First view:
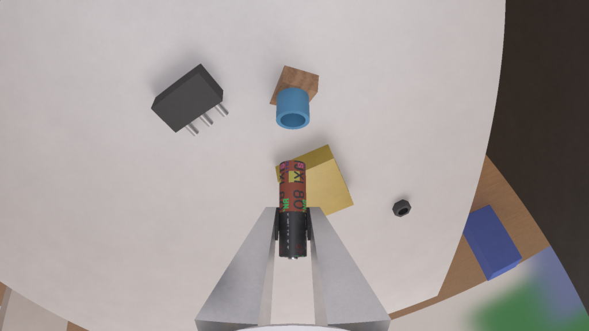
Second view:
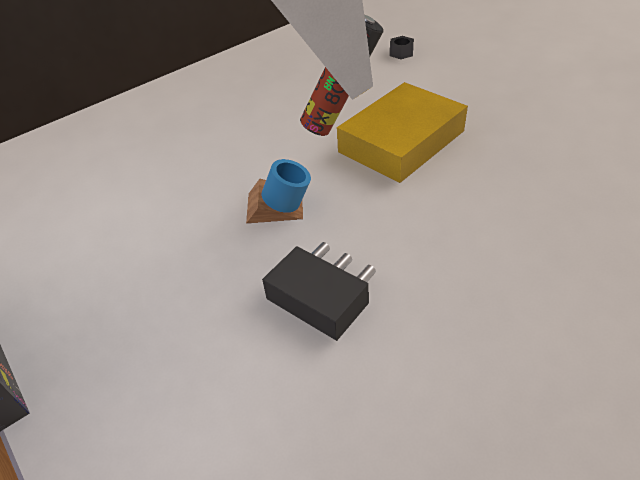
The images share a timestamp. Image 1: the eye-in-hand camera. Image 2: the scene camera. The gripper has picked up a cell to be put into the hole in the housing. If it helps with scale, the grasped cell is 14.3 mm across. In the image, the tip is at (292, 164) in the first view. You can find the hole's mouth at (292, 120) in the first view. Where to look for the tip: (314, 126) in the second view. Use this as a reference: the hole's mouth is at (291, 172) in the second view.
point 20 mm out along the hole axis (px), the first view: (292, 150)
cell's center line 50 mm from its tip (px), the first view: (292, 256)
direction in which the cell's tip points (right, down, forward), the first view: [0.00, -0.95, 0.32]
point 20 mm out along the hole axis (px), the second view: (304, 139)
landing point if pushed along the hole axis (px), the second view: (295, 172)
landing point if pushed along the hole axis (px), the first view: (292, 122)
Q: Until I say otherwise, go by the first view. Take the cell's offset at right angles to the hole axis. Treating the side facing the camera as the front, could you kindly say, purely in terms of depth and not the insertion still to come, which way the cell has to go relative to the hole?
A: Toward the front
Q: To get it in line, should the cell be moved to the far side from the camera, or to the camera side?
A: To the camera side, 2.1 mm.
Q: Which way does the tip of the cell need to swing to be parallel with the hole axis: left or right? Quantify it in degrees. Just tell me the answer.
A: right, 0.2°
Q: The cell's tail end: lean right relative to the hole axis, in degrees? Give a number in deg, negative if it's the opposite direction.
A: +0.2
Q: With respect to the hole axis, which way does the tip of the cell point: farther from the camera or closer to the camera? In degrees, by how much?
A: closer, 5.4°
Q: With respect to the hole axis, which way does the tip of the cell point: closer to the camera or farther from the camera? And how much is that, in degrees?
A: closer, 5.4°
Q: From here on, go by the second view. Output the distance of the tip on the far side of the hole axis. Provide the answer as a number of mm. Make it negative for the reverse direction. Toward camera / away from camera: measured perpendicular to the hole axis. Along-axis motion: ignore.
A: +1.2
